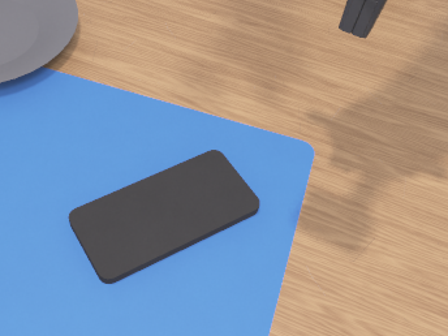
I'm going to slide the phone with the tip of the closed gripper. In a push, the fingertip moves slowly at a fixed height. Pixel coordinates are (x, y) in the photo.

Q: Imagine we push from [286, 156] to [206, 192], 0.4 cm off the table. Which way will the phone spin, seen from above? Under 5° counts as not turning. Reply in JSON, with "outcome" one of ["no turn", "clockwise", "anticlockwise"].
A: {"outcome": "no turn"}
